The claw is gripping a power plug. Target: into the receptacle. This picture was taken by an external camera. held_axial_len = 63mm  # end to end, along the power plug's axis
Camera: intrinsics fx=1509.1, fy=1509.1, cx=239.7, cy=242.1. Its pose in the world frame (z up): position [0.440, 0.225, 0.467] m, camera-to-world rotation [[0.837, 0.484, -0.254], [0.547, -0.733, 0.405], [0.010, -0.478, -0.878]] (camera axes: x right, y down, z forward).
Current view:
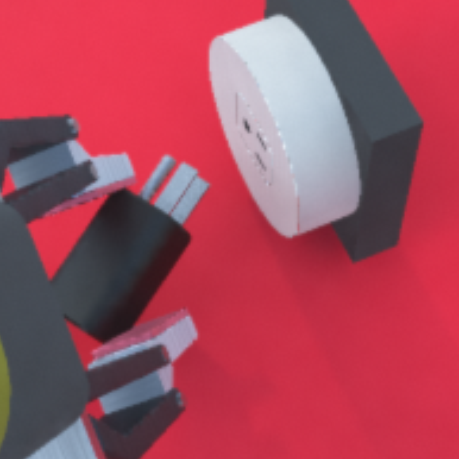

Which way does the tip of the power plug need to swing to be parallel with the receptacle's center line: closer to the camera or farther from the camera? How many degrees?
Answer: Farther, 3 deg
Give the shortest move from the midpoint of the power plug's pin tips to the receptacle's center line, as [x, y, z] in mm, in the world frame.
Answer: [0.0, 0.0, -0.1]
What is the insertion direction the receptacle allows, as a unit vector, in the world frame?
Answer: [0.53, 0.85, 0.00]
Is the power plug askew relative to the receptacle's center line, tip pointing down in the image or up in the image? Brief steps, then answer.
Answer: Tip at (185,166)
50 mm back along its center line: (99,292)
If it were straight, that would be at (42,221)
The difference has a component of 87.6 px down in the image
At about 3.09 px/mm, that's 87.6 / 3.09 = 28.3 mm
Its back end leans asin(28.3 / 50) = 34° that way, so its tip points up in the image
Final answer: Up
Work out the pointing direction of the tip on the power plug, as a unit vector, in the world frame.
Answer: [0.04, 0.95, 0.32]
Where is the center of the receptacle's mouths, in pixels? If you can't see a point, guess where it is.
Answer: (254,139)
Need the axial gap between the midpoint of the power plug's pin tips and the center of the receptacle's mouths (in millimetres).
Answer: 25.1 mm
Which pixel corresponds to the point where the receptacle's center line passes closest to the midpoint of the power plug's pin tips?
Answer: (185,166)
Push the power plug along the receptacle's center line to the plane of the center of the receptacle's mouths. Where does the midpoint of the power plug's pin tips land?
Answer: (254,139)
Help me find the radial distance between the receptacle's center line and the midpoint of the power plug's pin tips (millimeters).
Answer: 0.1 mm
